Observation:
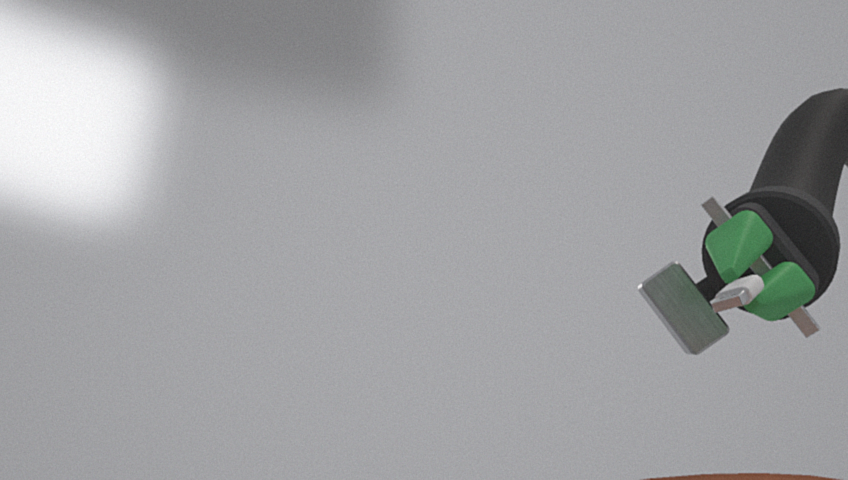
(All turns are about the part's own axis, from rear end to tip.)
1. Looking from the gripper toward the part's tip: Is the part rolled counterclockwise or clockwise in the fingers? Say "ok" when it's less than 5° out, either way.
Counterclockwise
